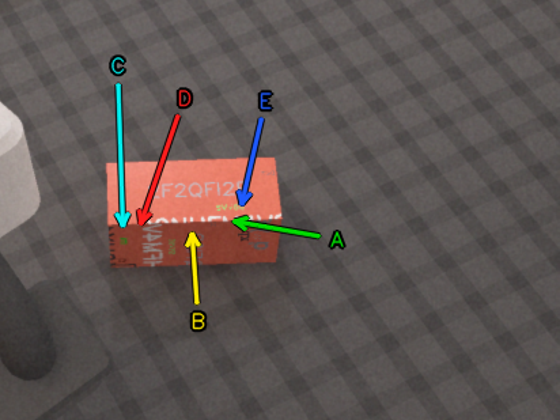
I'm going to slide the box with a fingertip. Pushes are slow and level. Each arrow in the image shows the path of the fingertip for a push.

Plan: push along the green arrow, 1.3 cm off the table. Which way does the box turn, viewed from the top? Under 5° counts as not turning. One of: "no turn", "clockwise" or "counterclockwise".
no turn
